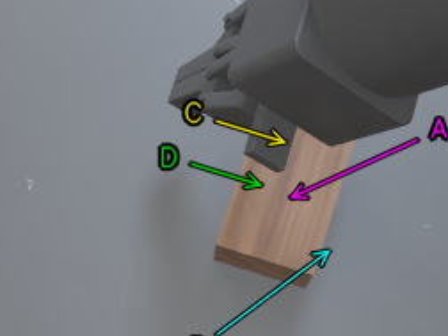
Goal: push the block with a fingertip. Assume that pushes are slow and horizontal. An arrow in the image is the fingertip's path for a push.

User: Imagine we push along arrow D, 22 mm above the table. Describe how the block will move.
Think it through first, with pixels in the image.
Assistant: The push goes from (191, 164) to (260, 184).
In the image, it goes mostly right.
The center of mass is at (283, 199). Projected to the push's height, it's at (285, 193).
The push's line passes through the center of mass.
Pushing right, through the center of mass, slides it with almost no turn.
Answer: It slides along with almost no turn.
